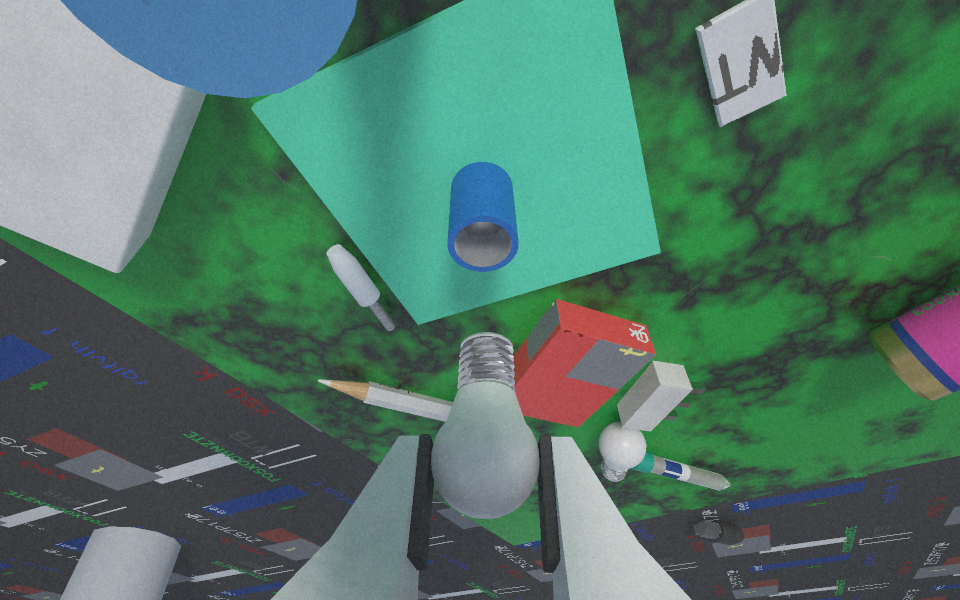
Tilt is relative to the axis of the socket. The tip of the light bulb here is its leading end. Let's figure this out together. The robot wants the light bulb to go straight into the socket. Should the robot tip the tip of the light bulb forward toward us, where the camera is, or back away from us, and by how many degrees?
Back away from us, 6 degrees.

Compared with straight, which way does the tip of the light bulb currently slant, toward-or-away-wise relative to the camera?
Toward the camera

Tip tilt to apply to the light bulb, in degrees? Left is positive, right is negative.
+2°

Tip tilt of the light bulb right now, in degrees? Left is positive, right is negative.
-2°

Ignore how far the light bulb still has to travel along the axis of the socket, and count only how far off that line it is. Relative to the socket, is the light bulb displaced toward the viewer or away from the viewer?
Away from the viewer

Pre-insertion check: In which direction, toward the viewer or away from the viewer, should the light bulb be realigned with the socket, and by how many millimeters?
Toward the viewer, 15.7 mm
